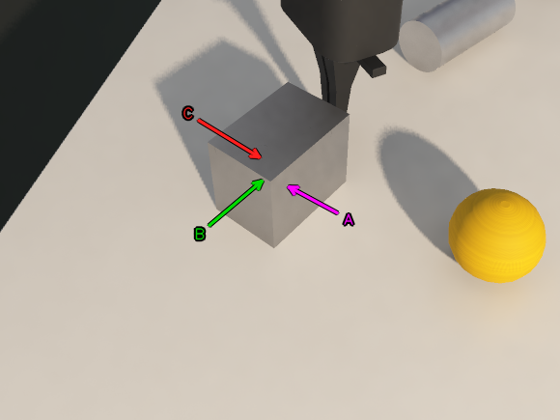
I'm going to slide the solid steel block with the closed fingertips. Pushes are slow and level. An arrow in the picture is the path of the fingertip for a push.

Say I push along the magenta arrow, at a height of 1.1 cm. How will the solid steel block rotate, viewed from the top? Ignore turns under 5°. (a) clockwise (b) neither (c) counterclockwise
b

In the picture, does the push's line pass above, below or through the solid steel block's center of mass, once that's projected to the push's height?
Through it

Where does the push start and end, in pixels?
From (337, 212) to (289, 187)
